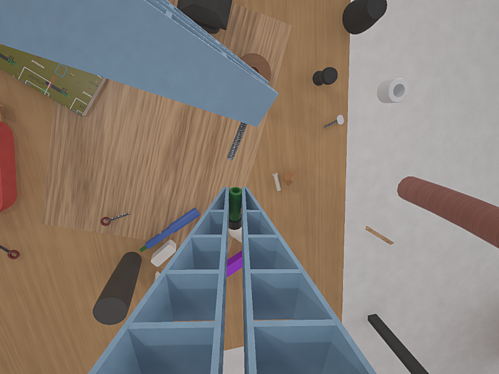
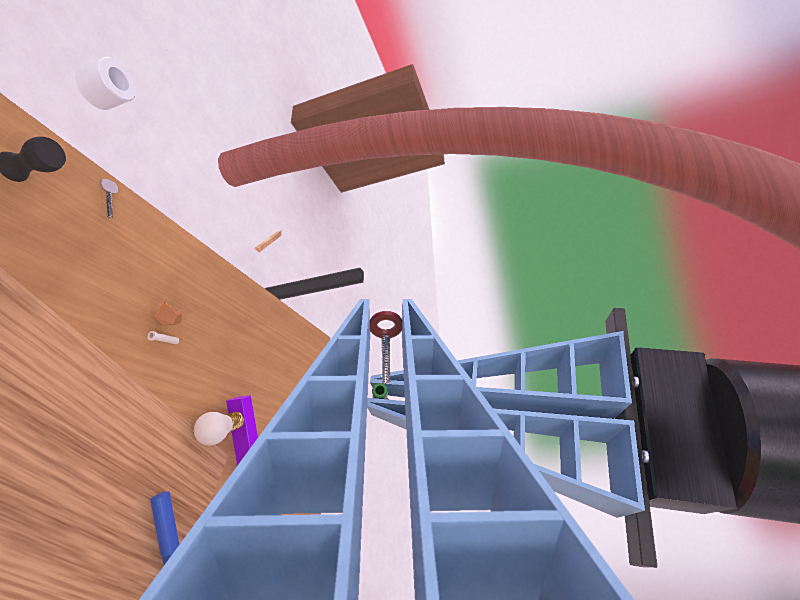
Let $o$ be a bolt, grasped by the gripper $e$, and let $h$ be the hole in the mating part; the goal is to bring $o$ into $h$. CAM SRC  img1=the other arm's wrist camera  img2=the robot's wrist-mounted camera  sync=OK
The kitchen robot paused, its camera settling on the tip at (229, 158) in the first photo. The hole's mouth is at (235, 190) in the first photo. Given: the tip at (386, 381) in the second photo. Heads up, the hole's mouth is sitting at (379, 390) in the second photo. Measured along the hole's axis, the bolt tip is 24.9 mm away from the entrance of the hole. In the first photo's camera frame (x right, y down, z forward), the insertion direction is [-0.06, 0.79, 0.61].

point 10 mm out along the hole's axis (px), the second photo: (379, 383)
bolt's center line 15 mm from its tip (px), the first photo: (239, 134)

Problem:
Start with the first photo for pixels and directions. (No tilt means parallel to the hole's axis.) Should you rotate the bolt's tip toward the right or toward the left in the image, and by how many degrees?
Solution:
Toward the right, 18°

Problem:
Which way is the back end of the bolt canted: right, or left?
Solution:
It's canted right.
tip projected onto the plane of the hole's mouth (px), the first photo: (229, 194)

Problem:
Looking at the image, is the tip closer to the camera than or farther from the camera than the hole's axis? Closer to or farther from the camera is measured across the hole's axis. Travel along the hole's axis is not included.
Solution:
closer

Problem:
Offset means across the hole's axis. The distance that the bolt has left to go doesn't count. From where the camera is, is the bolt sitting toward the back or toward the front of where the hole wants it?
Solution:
front
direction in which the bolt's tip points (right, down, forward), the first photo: [-0.37, 0.78, 0.51]

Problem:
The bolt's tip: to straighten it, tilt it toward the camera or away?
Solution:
Away, by 4°.

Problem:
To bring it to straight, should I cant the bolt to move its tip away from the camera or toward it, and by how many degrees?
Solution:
Tip away from the camera, 4°
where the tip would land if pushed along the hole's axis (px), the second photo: (385, 398)
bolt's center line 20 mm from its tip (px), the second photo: (386, 350)

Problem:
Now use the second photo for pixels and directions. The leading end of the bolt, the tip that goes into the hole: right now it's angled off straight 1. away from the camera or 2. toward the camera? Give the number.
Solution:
2

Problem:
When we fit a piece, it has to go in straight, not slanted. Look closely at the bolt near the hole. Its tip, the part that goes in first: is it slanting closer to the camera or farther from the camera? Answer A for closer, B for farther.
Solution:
A
